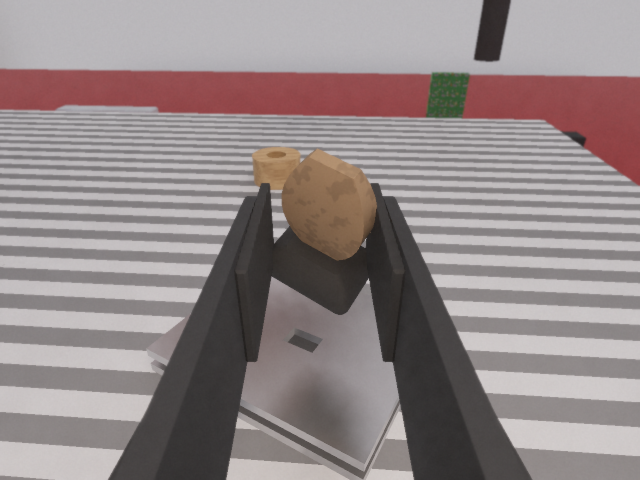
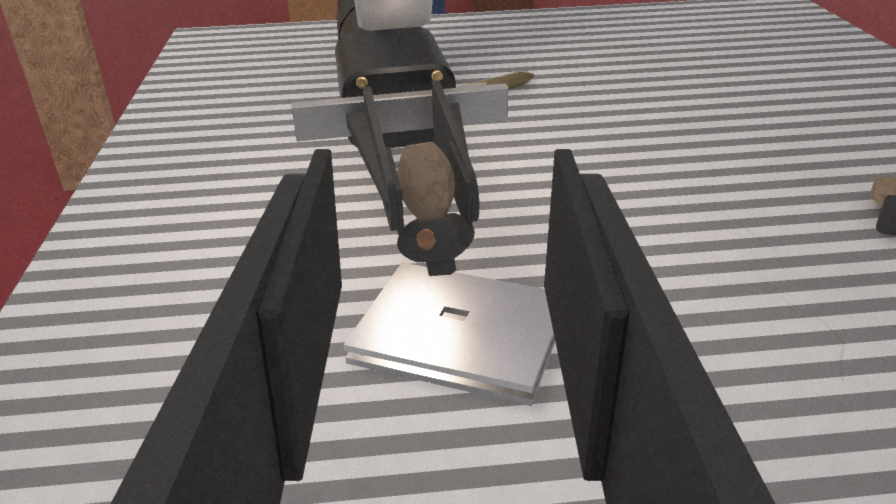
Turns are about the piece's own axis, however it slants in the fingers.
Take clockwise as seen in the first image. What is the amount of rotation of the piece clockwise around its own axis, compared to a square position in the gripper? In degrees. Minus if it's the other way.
+31
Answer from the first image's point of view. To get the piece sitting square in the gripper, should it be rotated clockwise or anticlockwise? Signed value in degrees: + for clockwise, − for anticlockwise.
-31
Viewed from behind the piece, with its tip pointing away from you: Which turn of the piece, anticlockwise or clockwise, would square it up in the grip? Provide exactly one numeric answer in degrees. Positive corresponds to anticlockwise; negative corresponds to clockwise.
+31
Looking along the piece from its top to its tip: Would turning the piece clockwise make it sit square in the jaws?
No
